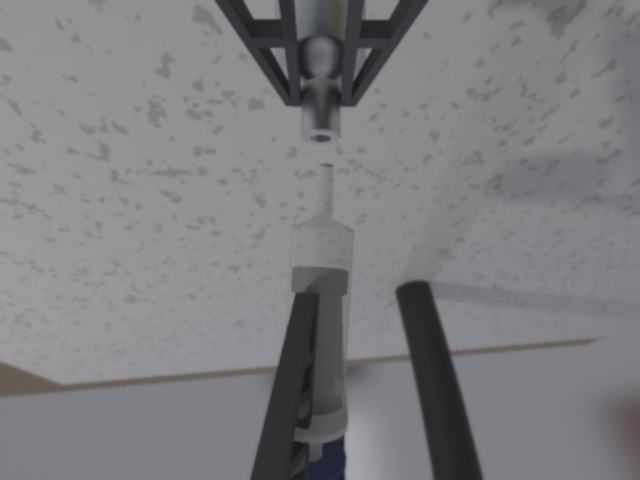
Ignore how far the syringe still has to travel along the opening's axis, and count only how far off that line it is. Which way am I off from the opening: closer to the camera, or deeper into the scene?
Closer to the camera.
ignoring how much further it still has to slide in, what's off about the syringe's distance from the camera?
it's too close
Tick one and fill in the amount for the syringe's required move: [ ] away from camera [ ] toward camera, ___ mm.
Away from camera, 8.0 mm
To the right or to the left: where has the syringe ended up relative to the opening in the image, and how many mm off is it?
To the right, 1.5 mm
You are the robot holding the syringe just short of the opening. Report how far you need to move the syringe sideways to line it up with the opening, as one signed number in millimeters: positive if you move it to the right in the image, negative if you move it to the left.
-1.5 mm
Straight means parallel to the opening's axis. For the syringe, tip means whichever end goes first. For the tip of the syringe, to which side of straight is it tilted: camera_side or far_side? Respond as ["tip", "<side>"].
["tip", "camera_side"]
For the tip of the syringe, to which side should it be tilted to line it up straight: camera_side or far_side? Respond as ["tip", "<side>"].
["tip", "far_side"]
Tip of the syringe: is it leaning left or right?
Right.
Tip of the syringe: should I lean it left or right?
Left.
